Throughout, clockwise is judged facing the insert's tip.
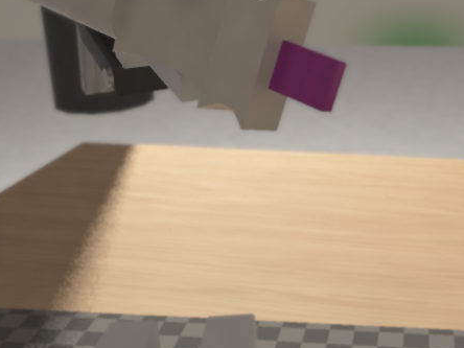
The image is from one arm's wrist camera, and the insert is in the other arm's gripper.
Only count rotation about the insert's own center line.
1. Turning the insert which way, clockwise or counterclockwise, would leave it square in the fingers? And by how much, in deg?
22° counterclockwise
